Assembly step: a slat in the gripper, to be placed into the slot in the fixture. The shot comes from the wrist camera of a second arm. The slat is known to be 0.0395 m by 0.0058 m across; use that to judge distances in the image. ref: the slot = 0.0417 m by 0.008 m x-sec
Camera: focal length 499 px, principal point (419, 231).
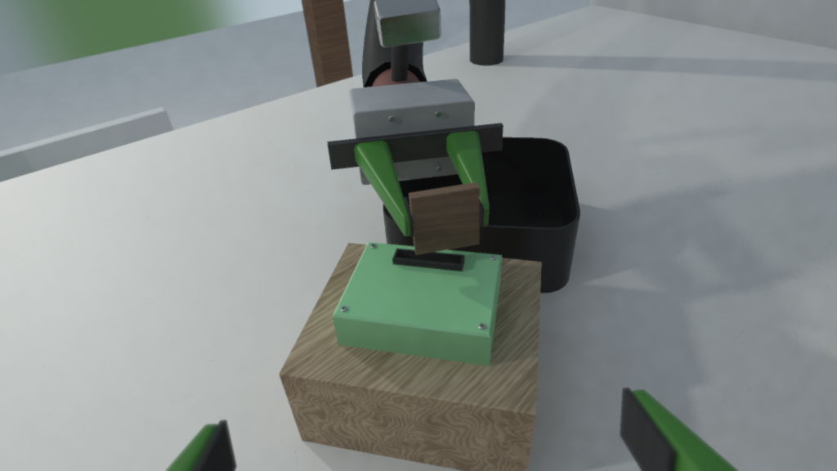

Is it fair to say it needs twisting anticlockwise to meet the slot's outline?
No
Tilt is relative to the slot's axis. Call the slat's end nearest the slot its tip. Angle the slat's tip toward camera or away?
toward
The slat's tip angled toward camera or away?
away
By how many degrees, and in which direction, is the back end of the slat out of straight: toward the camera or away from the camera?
3°, toward the camera
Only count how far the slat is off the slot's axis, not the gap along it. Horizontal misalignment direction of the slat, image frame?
right
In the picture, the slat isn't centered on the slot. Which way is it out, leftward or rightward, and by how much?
Rightward, 11.6 mm
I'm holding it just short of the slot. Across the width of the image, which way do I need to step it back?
To the left.
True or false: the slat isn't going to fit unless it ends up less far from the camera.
False
